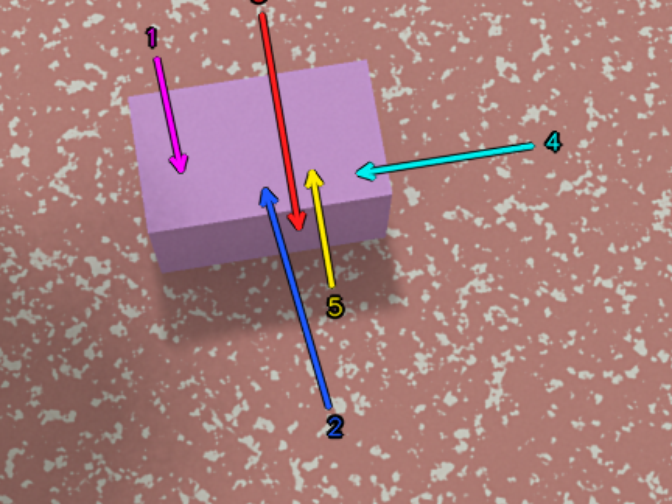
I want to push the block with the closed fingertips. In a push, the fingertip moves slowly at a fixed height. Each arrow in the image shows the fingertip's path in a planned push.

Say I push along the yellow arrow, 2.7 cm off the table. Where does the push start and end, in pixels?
From (332, 285) to (312, 172)

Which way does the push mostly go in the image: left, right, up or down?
up

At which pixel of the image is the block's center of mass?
(261, 169)

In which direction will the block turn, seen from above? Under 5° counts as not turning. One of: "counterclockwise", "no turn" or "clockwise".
counterclockwise
